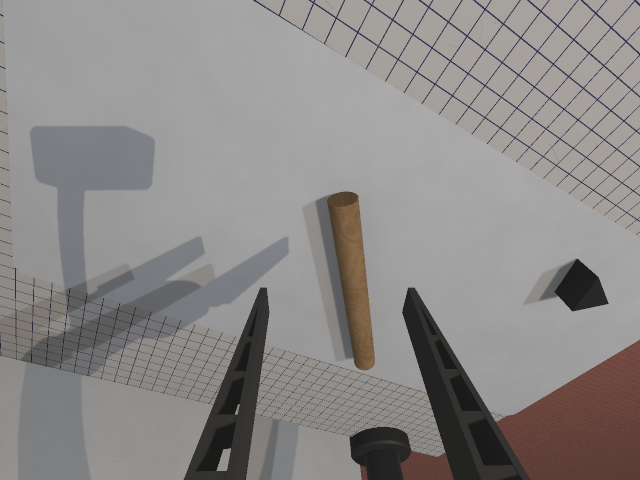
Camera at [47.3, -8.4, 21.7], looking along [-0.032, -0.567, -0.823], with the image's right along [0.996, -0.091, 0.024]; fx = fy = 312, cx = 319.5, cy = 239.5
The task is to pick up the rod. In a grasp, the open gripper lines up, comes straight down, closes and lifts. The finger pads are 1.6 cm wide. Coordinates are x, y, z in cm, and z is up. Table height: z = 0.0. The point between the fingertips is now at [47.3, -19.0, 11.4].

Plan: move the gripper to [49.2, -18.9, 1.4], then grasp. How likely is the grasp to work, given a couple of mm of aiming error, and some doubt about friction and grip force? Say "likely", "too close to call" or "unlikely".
too close to call

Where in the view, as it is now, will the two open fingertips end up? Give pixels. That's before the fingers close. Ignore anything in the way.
[308, 197] and [396, 197]

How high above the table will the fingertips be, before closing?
1.4 cm
